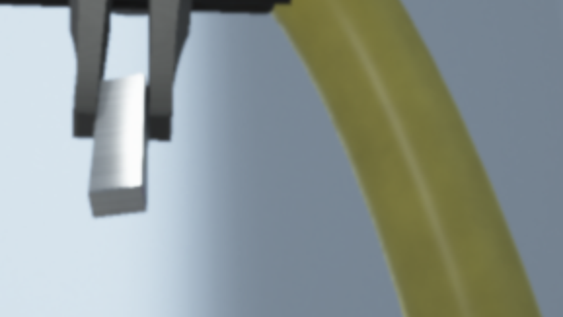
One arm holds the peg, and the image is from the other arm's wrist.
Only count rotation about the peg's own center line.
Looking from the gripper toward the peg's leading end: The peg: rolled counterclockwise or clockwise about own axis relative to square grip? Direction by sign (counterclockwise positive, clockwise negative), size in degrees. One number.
-11
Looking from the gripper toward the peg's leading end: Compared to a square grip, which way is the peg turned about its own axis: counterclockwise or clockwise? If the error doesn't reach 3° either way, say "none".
Clockwise
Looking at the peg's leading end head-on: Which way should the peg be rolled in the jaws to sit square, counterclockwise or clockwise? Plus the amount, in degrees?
Clockwise, 11°
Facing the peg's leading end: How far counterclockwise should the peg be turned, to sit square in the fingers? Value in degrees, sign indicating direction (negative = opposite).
-11
